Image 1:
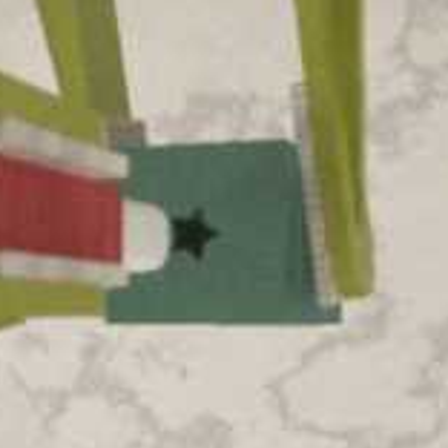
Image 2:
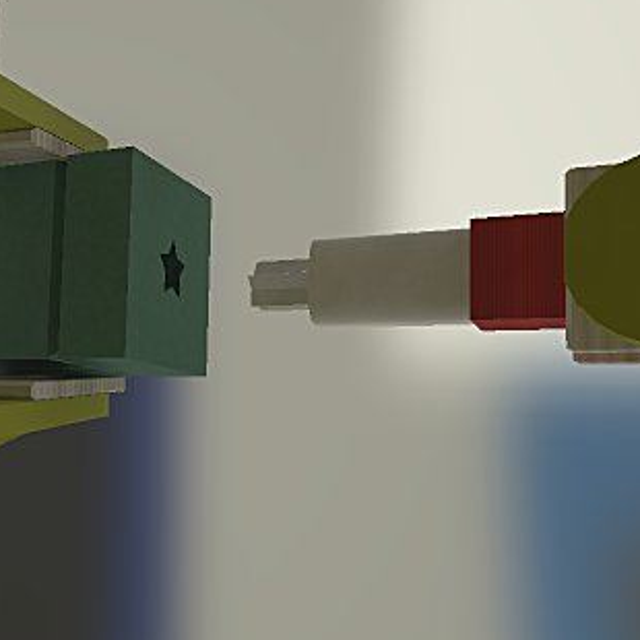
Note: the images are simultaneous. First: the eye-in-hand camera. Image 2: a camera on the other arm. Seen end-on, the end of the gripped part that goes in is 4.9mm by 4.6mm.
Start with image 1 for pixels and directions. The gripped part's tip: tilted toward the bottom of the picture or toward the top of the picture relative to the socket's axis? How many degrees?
0 deg
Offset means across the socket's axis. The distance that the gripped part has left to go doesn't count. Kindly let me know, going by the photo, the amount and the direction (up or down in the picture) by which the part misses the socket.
Down, 2 mm
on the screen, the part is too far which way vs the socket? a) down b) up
a
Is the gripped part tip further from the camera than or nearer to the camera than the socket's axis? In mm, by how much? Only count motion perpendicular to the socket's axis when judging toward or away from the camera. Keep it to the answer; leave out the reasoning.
Further, 2 mm
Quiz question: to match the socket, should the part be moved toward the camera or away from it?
Toward it
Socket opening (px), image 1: (191, 234)
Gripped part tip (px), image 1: (148, 242)
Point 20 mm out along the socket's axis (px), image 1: (129, 221)
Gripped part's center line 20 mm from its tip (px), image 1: (76, 229)
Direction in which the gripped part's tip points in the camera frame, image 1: [0.42, 0.01, 0.91]
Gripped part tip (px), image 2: (256, 287)
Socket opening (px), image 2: (172, 270)
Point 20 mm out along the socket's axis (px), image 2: (377, 257)
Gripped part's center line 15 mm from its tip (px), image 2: (418, 279)
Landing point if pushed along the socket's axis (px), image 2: (177, 291)
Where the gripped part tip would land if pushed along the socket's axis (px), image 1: (173, 246)
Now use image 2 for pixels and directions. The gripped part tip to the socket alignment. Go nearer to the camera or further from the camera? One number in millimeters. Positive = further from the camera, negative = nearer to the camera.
-1
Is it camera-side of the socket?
No.
